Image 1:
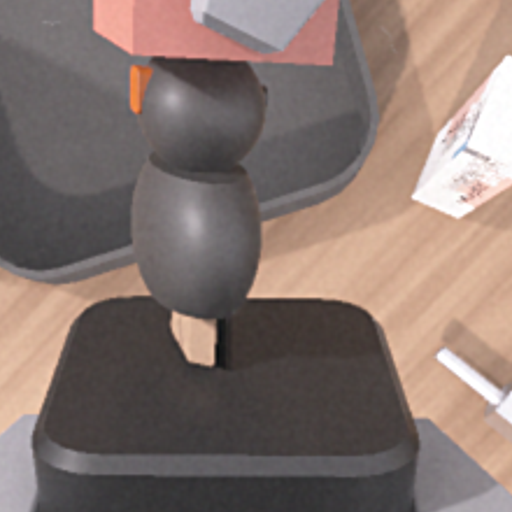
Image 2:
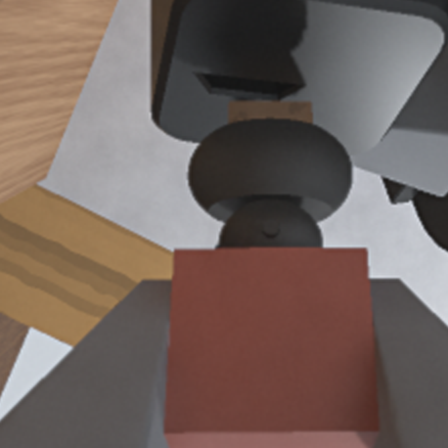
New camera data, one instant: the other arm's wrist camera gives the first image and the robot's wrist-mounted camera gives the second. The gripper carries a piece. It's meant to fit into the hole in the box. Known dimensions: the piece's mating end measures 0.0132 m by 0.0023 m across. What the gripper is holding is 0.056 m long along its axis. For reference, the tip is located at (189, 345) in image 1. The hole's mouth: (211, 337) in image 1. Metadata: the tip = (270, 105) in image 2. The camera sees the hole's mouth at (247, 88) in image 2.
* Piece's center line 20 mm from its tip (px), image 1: (197, 163)
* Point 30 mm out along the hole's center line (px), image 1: (210, 63)
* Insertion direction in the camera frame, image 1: [-0.02, 0.84, 0.54]
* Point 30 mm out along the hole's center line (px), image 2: (258, 264)
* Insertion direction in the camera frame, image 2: [-0.07, -0.92, 0.38]
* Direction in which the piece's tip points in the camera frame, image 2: [-0.02, -0.89, 0.45]
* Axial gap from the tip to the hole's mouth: 0.9 mm
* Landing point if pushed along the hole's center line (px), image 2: (269, 100)
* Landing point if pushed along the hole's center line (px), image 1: (190, 352)
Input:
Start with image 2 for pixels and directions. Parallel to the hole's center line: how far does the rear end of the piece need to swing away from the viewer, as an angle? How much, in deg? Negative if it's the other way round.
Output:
4
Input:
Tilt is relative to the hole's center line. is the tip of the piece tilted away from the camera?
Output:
yes
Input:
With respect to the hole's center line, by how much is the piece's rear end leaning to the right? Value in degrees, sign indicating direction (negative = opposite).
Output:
-3
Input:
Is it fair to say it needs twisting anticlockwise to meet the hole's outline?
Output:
No
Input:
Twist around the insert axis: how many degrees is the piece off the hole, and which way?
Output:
14°, counterclockwise
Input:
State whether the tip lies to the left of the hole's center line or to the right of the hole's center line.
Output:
Right
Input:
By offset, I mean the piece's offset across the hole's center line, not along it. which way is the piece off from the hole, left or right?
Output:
right
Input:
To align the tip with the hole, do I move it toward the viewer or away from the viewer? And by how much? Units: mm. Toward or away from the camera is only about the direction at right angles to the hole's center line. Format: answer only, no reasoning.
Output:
3.4 mm toward
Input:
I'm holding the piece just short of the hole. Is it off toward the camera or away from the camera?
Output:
It's off away from the camera.
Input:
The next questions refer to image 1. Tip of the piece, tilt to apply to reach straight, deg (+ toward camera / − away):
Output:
-4°
